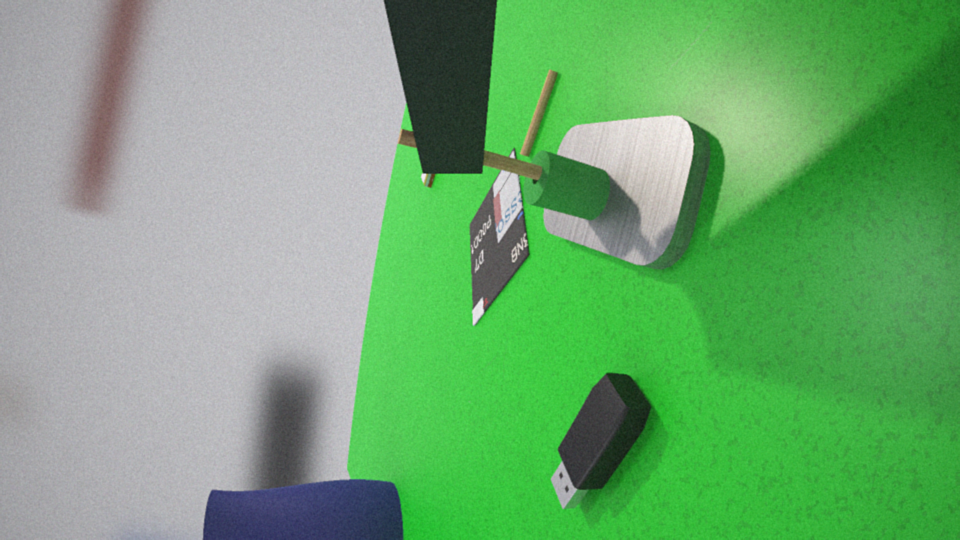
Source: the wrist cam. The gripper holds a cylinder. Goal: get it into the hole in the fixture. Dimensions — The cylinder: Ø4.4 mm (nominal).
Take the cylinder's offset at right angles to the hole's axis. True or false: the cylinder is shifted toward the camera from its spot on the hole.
True
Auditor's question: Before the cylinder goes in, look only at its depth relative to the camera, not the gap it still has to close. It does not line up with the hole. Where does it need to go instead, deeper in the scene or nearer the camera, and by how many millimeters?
Deeper in the scene, 1.4 mm
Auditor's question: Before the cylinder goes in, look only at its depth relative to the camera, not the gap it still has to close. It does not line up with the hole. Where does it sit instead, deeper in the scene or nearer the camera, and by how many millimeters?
Nearer the camera, 1.4 mm
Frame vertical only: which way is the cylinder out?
Toward the top
